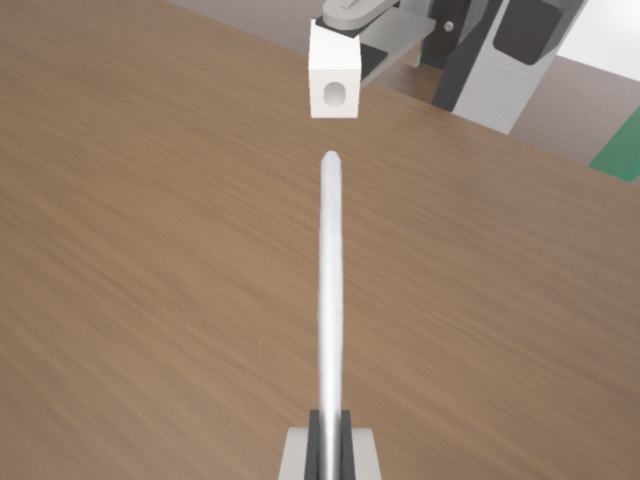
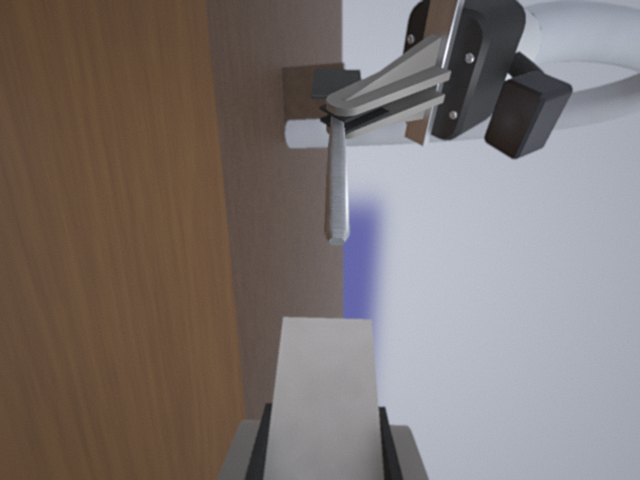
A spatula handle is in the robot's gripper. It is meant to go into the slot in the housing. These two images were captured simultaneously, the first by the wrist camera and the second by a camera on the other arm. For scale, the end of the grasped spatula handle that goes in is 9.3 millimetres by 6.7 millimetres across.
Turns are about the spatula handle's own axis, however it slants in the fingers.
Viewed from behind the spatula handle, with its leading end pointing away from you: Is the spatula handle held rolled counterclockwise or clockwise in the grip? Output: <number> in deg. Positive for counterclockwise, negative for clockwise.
0
